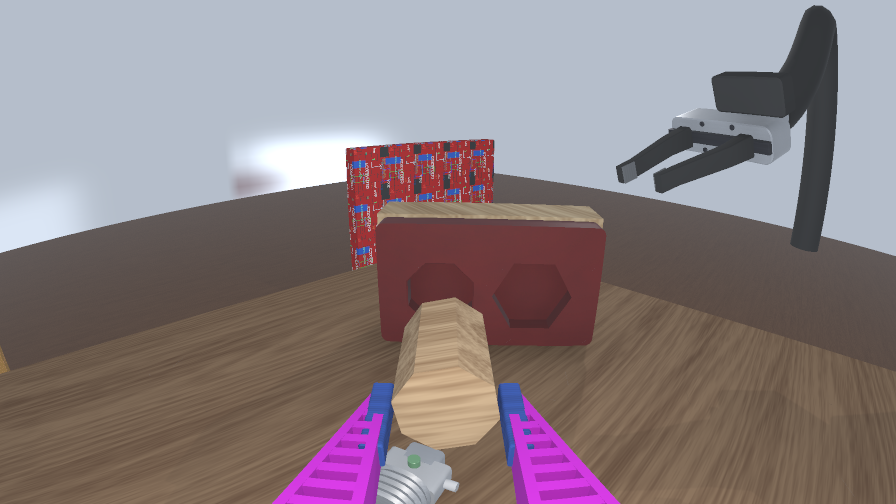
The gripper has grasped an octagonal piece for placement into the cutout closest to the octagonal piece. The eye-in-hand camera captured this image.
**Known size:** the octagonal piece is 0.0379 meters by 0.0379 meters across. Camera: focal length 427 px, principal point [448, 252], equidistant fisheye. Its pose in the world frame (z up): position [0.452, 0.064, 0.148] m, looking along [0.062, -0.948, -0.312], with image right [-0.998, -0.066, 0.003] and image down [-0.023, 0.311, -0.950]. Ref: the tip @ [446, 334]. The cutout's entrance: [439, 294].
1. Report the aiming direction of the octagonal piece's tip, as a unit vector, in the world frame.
[0.07, -1.00, 0.00]
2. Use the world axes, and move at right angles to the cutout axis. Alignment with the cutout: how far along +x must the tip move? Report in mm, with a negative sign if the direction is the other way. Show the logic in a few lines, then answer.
Move right ≈ -7.2 mm, along [-0.99, 0.00, -0.16]
Move to the far side ≈ 5.7 mm, along [0.16, 0.00, -0.99]
x: -7.2 × -0.99 + 5.7 × 0.16 = 8.0 mm
Answer: 8.0
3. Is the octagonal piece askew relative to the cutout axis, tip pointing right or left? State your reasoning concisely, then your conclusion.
Tip at [446, 334]
50 mm back along its center line: [446, 397]
If it were straight, that would be at [437, 397]
The difference has a component of 8.9 px right
At about 2.62 px/mm, that's 8.9 / 2.62 = 3.4 mm
Its back end leans asin(3.4 / 50) = 4° that way, so its tip points left
Answer: Left
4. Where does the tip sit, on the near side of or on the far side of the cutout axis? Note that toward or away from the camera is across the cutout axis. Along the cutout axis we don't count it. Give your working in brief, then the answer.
Tip at [446, 334], cutout at [439, 294]
Gap along the axis ≈ 57.7 mm
Pushed straight in, it lands at [453, 288]
Its miss has a component of 8.5 px to the near side
Scale that way ≈ 1.5 px/mm
Offset = 8.5 / 1.5 = 5.7 mm
Answer: Near side
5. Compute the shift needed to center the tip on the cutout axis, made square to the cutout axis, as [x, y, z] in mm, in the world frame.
[8.1, 0.0, -4.5]
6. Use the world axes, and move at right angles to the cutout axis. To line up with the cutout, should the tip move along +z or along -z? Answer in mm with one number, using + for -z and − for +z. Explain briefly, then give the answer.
Move right ≈ -7.2 mm, along [-0.99, 0.00, -0.16]
Move to the far side ≈ 5.7 mm, along [0.16, 0.00, -0.99]
z: -7.2 × -0.16 + 5.7 × -0.99 = -4.5 mm
Answer: 4.5
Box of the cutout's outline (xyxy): [407, 264, 472, 323]
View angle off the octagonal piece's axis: 29°
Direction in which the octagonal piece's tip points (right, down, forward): [0.00, -0.31, 0.95]
